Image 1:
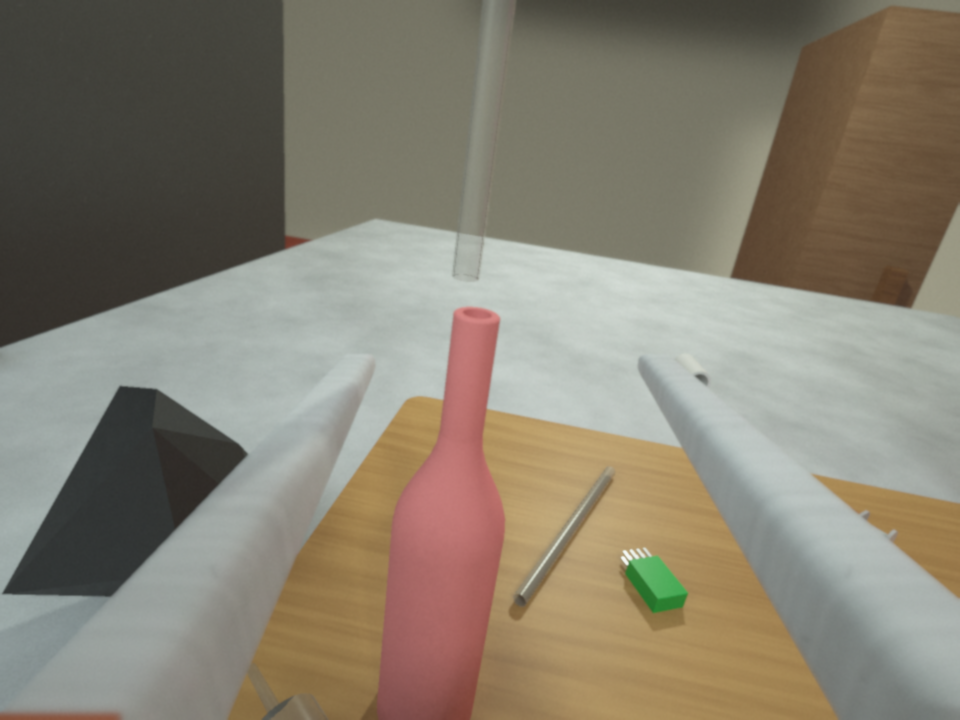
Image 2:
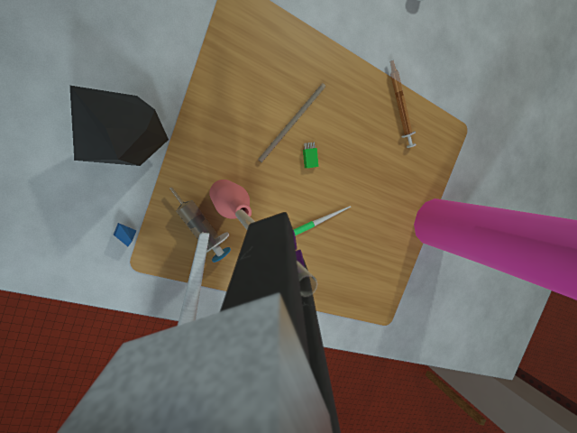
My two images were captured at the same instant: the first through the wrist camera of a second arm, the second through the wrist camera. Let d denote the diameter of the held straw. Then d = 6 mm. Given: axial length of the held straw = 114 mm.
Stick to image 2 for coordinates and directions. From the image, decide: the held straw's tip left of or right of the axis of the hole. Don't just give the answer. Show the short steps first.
Tip at (240, 214), hole at (243, 212)
Gap along the axis ≈ 8.0 mm
Pushed straight in, it lands at (238, 212)
Its miss has a component of 5.4 px left
Scale that way ≈ 1.5 px/mm
Offset = 5.4 / 1.5 = 3.6 mm
So: left
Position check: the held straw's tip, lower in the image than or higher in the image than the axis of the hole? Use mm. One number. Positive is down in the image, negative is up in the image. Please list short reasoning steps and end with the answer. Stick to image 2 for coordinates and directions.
Tip at (240, 214), hole at (243, 212)
Gap along the axis ≈ 8.0 mm
Pushed straight in, it lands at (238, 212)
Its miss has a component of 0.5 px up in the image
Scale that way ≈ 1.48 px/mm
Offset = 0.5 / 1.48 = 0.3 mm
So: -0.3
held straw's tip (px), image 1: (465, 278)
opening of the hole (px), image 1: (477, 313)
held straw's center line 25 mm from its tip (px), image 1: (480, 158)
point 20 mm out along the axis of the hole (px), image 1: (489, 225)
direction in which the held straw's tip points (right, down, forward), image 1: [-0.13, 0.91, 0.38]
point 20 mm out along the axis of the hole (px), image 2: (249, 217)
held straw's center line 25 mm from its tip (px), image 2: (247, 221)
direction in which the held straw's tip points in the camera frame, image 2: [-0.31, -0.17, 0.93]
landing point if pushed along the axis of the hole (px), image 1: (461, 312)
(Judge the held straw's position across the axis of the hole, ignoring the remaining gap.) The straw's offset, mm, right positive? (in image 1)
-3.6 mm
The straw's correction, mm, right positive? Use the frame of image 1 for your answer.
3.6 mm
